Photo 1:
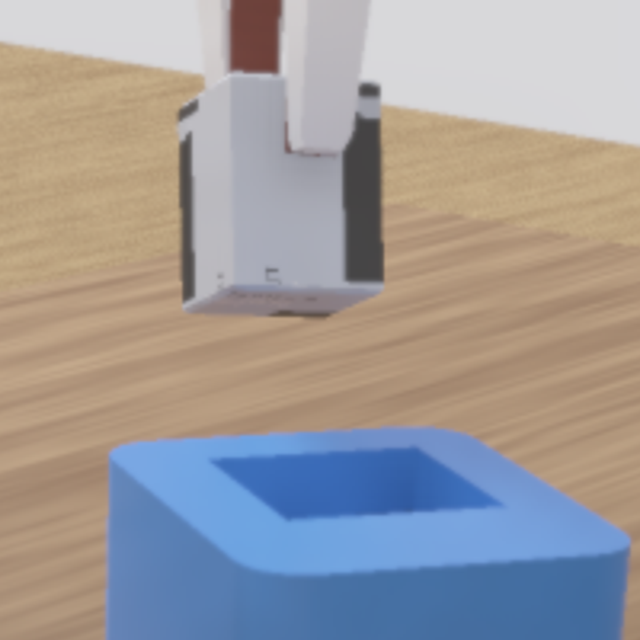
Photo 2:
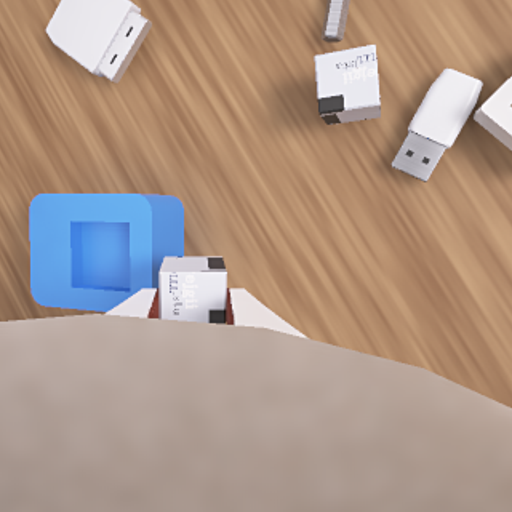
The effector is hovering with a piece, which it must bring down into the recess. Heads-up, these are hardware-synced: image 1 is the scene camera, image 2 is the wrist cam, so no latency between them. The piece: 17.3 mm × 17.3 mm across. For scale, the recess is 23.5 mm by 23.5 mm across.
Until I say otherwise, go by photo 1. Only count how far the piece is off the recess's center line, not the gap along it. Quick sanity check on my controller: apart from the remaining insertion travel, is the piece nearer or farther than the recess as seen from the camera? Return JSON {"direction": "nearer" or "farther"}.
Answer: {"direction": "farther"}
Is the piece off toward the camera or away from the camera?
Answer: away from the camera
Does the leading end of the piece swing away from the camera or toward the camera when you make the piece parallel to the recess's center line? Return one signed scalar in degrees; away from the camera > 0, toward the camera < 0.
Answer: 21
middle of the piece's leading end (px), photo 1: (281, 304)
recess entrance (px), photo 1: (354, 482)
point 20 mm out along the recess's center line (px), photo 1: (365, 283)
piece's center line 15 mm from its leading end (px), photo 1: (279, 165)
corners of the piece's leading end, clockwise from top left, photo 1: (188, 313), (237, 290), (377, 295), (324, 318)
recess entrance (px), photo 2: (99, 255)
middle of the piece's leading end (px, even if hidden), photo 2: (193, 284)
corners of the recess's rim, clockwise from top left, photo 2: (70, 221), (129, 222), (130, 292), (71, 287)
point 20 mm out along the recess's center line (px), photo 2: (64, 262)
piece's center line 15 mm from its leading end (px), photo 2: (193, 297)
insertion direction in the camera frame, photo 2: [0.34, -0.07, 0.94]
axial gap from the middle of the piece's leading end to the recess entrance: 9 mm
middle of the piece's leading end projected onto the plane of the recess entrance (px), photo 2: (204, 280)
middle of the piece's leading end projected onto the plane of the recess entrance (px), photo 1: (278, 388)
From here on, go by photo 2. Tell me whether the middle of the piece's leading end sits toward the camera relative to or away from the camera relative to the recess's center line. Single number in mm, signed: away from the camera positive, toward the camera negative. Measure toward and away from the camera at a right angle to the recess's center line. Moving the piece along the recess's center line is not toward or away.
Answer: -35
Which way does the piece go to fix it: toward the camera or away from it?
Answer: Away from the camera, 35 mm.
